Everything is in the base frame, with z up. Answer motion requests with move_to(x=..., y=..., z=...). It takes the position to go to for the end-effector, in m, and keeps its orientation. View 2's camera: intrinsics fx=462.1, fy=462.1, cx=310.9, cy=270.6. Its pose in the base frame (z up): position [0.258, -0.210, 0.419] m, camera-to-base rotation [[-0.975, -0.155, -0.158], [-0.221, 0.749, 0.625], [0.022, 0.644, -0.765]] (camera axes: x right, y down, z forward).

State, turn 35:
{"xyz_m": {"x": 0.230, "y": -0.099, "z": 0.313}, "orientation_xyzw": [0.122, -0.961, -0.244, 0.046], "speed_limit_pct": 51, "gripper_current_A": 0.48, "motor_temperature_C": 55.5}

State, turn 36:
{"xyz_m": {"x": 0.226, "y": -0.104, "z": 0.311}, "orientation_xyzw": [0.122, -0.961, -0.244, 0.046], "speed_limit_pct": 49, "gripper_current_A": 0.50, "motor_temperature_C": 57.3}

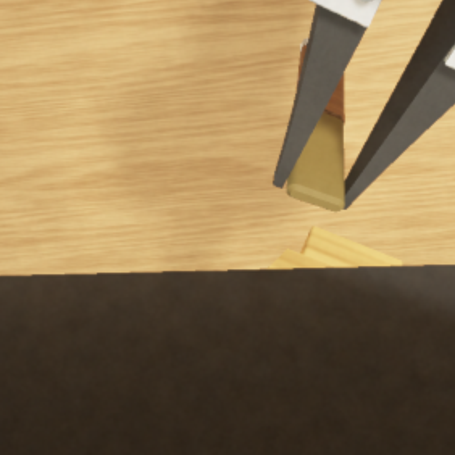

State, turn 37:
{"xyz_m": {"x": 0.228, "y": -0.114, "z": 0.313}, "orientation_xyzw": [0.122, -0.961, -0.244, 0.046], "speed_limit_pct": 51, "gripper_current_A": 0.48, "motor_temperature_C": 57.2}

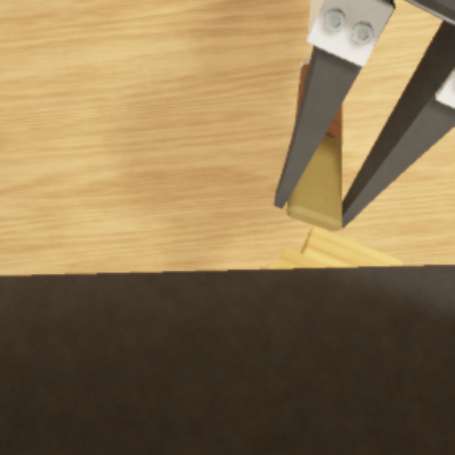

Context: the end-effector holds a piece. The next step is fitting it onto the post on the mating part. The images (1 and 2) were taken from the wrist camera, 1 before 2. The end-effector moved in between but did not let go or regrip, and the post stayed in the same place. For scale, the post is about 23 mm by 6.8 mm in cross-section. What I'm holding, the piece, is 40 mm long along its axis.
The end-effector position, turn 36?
{"x": 0.226, "y": -0.104, "z": 0.311}
